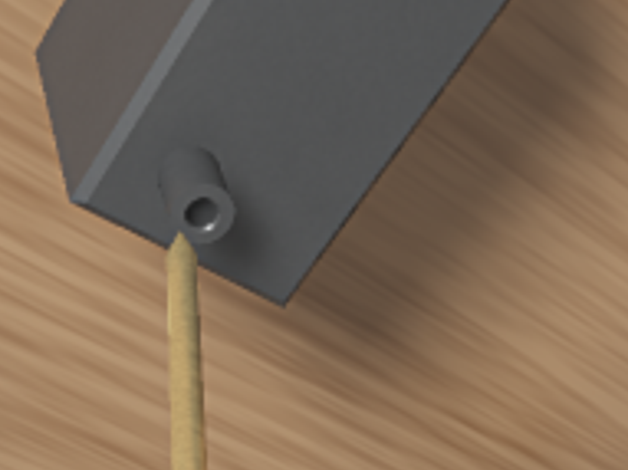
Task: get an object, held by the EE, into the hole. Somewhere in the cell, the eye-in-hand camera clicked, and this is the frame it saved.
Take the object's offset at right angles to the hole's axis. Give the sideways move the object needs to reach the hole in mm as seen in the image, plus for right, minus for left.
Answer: +3.0 mm
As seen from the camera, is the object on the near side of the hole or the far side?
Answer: near
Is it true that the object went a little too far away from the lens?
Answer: No
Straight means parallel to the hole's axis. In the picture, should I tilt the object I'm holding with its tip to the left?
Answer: Yes
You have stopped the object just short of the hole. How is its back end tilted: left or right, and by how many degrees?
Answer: Left, 8°
